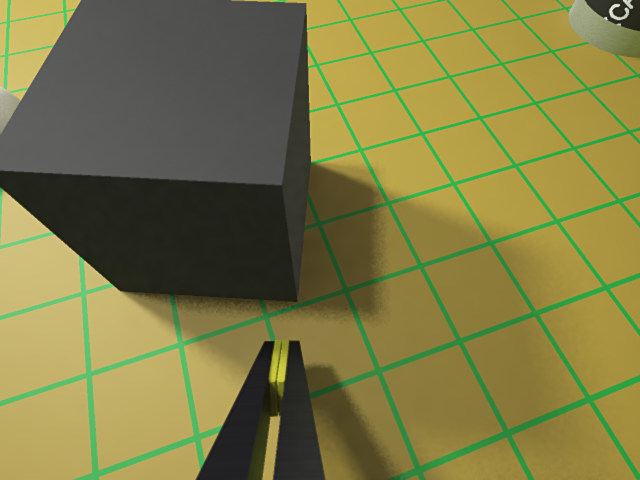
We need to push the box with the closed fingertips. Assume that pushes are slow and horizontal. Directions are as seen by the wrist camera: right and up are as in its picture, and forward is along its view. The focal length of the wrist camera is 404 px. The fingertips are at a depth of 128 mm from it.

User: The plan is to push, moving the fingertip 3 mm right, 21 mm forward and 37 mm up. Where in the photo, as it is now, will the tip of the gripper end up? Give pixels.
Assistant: [297, 238]

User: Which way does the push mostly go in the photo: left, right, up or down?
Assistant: up

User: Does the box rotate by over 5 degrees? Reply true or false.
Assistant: true

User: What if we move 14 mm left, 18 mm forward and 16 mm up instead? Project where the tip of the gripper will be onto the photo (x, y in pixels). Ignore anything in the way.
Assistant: [249, 297]
